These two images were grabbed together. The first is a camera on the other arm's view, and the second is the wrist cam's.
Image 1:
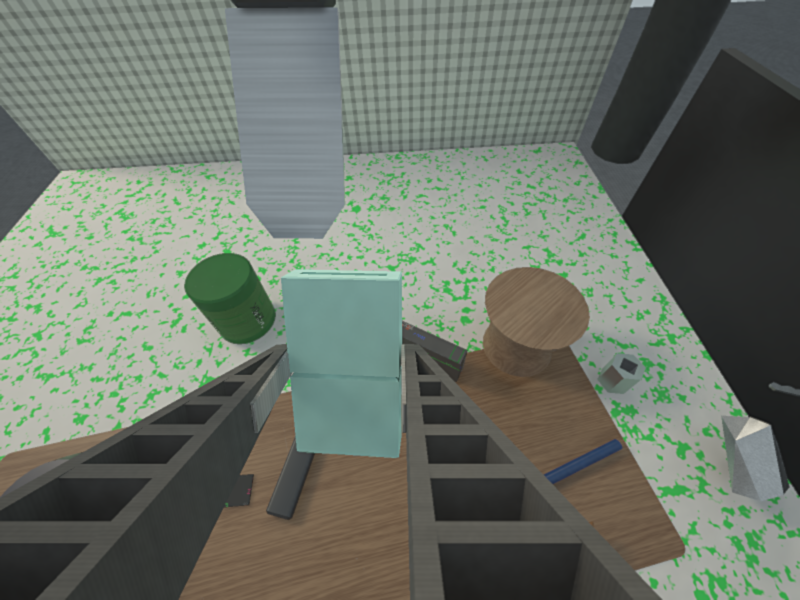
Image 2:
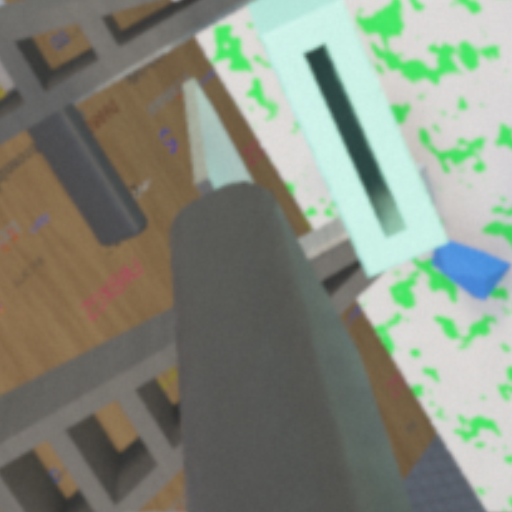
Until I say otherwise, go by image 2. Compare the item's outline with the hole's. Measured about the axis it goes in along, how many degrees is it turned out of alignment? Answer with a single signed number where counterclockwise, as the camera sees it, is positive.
+3 degrees
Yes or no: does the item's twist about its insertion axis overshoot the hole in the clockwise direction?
No
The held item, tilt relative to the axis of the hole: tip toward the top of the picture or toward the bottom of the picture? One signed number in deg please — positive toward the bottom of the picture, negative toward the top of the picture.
0
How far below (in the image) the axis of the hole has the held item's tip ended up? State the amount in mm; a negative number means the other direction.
-1
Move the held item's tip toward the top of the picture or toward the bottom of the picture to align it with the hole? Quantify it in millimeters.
1 mm down
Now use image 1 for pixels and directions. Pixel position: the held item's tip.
[298, 238]
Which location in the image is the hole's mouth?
[343, 273]
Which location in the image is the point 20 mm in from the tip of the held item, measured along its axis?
[292, 150]
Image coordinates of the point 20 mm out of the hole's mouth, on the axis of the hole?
[340, 201]
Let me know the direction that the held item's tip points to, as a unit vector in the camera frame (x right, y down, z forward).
[-0.01, 0.96, 0.29]
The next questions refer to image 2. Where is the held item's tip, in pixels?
[235, 156]
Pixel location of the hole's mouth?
[356, 142]
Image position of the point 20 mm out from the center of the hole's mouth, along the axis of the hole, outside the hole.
[378, 187]
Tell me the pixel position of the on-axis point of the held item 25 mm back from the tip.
[249, 221]
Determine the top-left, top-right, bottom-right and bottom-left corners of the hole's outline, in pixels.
[302, 53], [325, 42], [408, 229], [385, 238]
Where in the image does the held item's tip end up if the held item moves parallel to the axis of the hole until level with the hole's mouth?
[230, 131]
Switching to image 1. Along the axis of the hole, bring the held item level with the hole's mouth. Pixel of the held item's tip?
[301, 283]
